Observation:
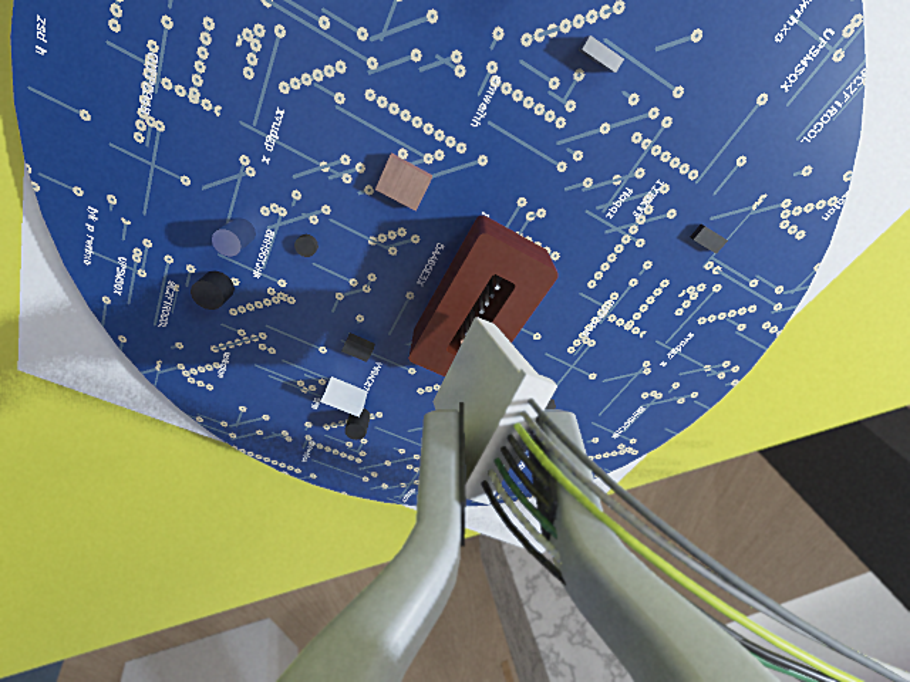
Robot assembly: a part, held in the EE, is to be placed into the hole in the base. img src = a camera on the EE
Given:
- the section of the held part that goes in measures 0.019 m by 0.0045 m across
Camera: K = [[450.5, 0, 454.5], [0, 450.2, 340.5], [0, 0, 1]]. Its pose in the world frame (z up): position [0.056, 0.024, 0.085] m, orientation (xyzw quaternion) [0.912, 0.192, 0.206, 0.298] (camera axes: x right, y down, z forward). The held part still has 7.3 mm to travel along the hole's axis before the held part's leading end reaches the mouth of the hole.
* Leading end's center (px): (463, 363)
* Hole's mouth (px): (479, 319)
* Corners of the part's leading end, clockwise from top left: (474, 315), (495, 324), (452, 408), (431, 401)
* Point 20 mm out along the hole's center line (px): (484, 379)
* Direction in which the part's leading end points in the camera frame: [-0.21, -0.37, 0.91]
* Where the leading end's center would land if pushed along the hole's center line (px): (463, 343)

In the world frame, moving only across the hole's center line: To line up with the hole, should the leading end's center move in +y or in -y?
+y

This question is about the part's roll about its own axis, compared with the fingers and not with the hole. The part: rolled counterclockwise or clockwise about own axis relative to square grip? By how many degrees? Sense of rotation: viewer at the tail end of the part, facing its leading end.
26° clockwise

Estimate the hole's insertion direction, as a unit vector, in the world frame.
[0.31, 0.00, -0.95]

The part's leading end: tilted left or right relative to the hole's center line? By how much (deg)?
13° left

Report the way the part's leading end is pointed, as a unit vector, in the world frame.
[0.18, -0.25, -0.95]

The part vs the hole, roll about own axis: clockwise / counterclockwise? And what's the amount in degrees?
1° counterclockwise

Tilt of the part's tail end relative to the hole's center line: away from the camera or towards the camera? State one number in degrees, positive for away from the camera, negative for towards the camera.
-9

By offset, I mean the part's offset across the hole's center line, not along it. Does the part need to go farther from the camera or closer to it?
Closer to the camera, by 5.5 mm.
